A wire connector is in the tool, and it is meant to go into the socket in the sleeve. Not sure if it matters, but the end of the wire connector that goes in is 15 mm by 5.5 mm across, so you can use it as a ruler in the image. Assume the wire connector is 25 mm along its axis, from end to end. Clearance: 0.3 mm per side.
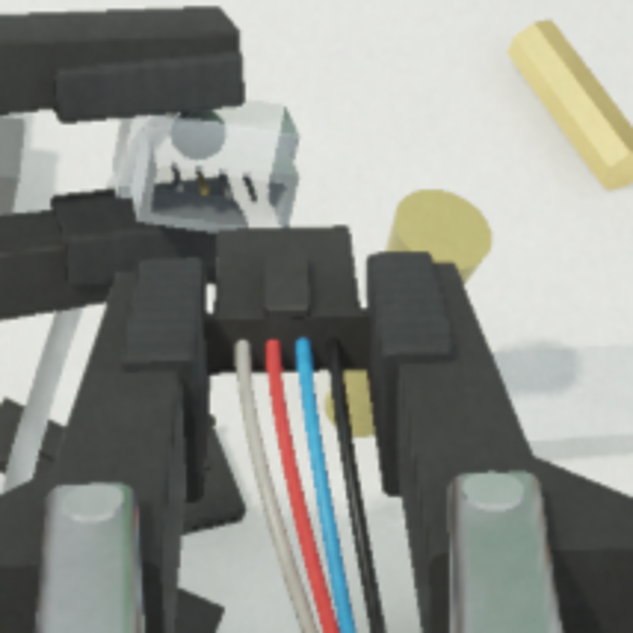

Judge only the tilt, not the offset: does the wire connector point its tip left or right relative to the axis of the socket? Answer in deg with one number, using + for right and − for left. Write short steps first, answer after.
Tip at [285, 248]
20 mm back along its center line: [287, 324]
If it were straight, that would be at [314, 323]
The difference has a component of 25.4 px left
At about 9.78 px/mm, that's 25.4 / 9.78 = 2.6 mm
Its rear end leans asin(2.6 / 20) = 7° that way, so its tip points right
So: 7
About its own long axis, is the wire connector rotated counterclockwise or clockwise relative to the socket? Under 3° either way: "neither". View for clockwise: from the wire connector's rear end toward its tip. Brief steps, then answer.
Across its tip, its midline runs from [219, 250] to [350, 246]
Matched to the socket, that would run from [220, 236] to [349, 260]
So it's rolled about 13° counterclockwise
So: Counterclockwise
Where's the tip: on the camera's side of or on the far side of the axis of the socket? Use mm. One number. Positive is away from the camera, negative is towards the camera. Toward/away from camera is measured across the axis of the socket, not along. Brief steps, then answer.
Tip at [285, 248], socket at [218, 198]
Gap along the axis ≈ 7.9 mm
Pushed straight in, it lands at [275, 223]
Its miss has a component of 41.5 px away from the camera
Scale that way ≈ 7.87 px/mm
Offset = 41.5 / 7.87 = 5.3 mm
So: 5.3
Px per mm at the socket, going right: 8.5
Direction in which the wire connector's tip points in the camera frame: [0.00, -0.30, 0.95]
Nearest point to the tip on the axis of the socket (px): [226, 223]
